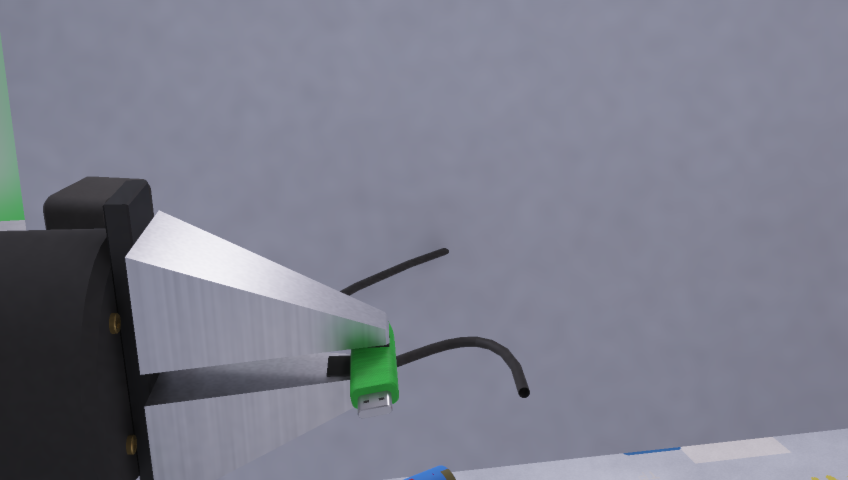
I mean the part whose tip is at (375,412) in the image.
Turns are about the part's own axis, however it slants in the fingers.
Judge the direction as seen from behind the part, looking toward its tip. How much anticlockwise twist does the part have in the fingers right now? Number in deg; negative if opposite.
-9
